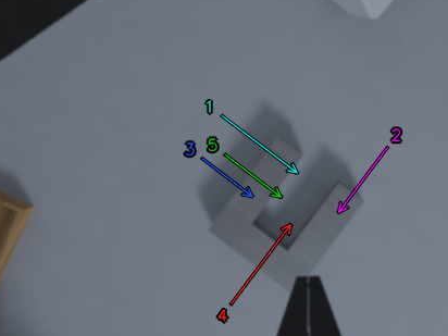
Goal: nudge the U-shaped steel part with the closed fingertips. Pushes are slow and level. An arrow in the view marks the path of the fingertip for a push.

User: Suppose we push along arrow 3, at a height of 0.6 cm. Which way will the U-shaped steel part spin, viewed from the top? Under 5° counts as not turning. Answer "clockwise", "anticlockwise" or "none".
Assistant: none

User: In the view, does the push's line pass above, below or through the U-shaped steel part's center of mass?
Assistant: Through it

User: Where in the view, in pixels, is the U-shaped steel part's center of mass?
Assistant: [282, 218]

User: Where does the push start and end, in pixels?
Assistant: From [202, 158] to [252, 196]
